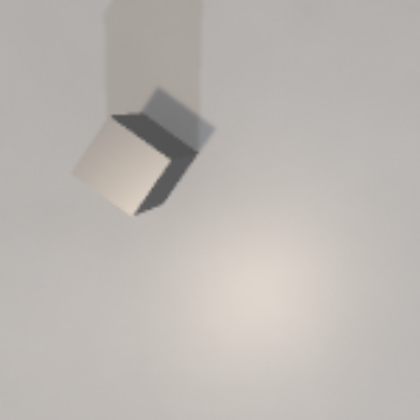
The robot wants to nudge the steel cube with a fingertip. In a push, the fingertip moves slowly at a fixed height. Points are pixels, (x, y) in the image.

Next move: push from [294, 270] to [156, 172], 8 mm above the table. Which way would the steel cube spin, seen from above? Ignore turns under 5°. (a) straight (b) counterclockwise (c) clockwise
a
